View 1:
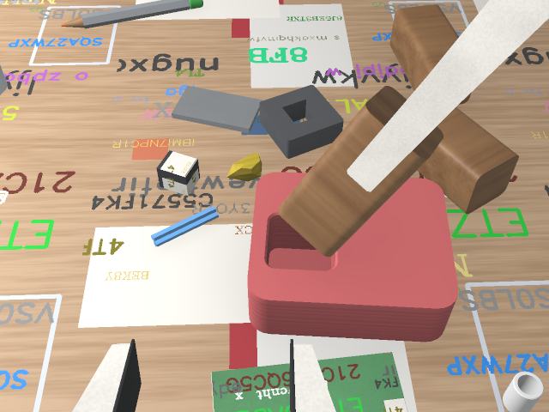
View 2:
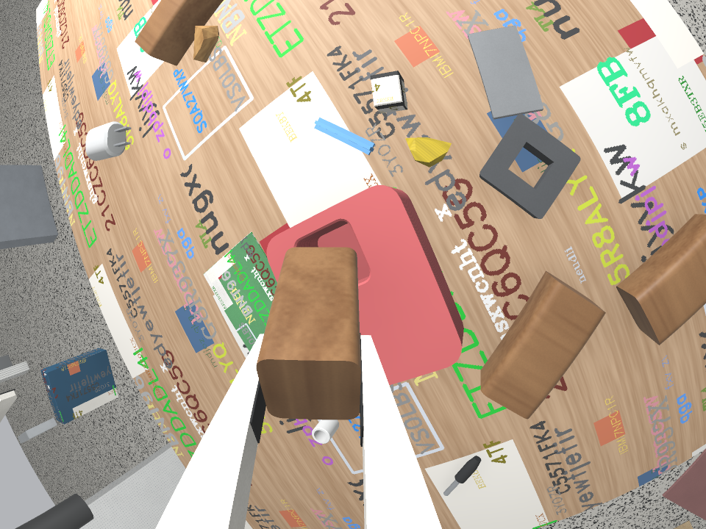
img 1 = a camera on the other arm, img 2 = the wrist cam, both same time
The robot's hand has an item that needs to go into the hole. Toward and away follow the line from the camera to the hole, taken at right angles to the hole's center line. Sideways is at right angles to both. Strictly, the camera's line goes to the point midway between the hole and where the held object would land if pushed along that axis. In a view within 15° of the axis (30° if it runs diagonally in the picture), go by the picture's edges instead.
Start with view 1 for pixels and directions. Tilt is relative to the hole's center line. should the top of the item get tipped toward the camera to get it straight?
yes
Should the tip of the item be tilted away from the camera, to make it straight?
Yes
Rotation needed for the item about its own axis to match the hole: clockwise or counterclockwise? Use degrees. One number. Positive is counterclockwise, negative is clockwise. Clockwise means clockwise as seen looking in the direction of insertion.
29
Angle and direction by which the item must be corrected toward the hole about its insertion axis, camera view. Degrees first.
29° counterclockwise
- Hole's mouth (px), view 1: (301, 240)
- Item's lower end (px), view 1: (315, 219)
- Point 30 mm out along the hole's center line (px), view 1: (304, 199)
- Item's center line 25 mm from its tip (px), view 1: (346, 185)
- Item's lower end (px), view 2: (321, 277)
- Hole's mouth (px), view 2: (331, 260)
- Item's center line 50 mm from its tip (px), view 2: (313, 356)
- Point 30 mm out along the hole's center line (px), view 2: (305, 269)
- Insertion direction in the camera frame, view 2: [0.33, -0.13, 0.94]
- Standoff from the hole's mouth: 16.8 mm
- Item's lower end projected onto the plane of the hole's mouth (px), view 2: (334, 271)
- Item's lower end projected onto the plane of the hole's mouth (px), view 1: (314, 241)
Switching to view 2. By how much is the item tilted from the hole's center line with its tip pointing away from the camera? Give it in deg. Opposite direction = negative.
7
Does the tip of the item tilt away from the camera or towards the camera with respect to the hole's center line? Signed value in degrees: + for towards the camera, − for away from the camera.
-7
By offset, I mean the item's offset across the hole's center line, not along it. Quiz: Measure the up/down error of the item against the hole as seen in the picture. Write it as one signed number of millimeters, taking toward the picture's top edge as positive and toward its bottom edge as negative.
-6.0 mm
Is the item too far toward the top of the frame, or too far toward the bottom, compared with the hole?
Too far toward the bottom
